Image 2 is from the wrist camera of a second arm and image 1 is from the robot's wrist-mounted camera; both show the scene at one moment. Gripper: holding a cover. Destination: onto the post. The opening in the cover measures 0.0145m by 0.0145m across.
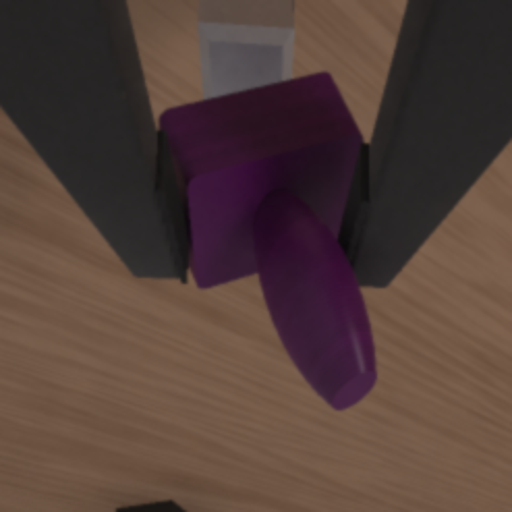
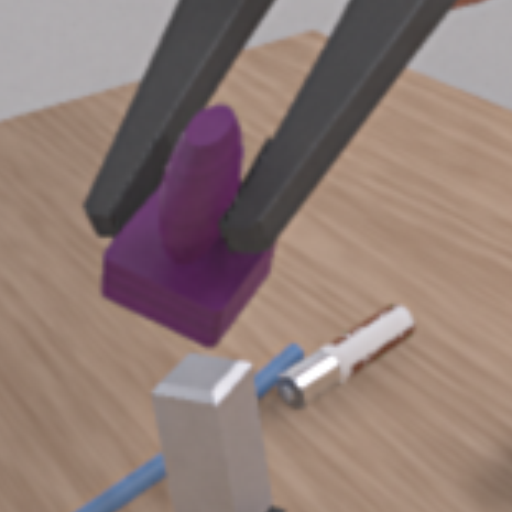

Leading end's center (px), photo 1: [245, 160]
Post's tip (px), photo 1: [246, 81]
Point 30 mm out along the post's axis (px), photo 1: [244, 228]
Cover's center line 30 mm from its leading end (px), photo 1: [334, 350]
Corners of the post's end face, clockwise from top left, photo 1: [208, 40], [283, 45], [280, 117], [213, 113]
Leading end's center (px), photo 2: [186, 282]
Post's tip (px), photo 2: [200, 371]
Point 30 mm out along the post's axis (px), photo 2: [174, 219]
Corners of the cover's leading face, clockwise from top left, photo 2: [162, 217], [273, 270], [212, 352], [96, 295]
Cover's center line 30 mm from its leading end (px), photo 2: [206, 153]
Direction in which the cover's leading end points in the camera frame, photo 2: [-0.15, 0.66, 0.73]
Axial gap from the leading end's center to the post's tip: 17.8 mm
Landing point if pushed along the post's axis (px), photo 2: [201, 370]
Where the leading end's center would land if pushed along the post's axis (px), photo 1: [246, 78]

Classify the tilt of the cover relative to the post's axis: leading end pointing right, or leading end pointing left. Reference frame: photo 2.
Left

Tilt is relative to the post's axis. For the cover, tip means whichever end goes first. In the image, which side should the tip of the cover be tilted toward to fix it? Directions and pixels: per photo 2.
Right

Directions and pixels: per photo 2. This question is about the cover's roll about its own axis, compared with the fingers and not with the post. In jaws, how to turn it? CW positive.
-2°

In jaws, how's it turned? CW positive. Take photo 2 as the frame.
+2°

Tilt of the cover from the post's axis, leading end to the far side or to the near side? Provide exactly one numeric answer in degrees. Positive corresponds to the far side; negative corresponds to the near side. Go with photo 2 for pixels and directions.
22

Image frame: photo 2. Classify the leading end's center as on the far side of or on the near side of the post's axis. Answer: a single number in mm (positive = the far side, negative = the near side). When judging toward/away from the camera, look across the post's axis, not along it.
0.4

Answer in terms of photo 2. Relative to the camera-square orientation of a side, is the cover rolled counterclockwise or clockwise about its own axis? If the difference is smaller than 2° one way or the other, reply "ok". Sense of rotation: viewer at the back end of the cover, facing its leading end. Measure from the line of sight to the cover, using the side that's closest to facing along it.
Clockwise
